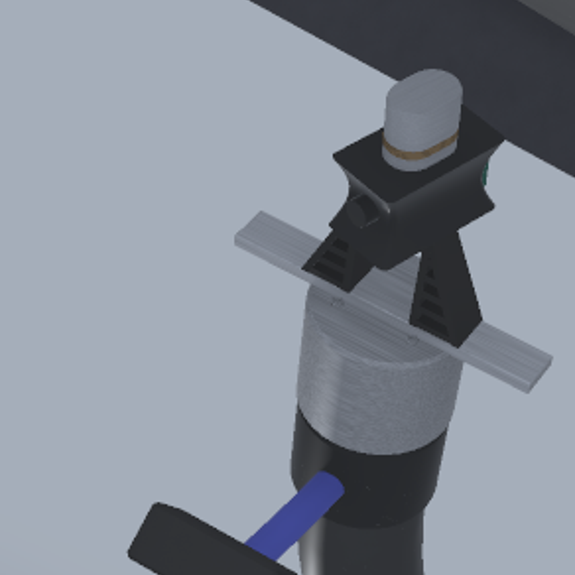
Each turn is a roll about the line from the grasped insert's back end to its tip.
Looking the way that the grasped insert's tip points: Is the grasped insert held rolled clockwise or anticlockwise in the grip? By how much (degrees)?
Anticlockwise, 18°
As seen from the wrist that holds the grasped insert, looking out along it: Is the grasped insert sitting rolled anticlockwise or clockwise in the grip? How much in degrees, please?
Anticlockwise, 18°
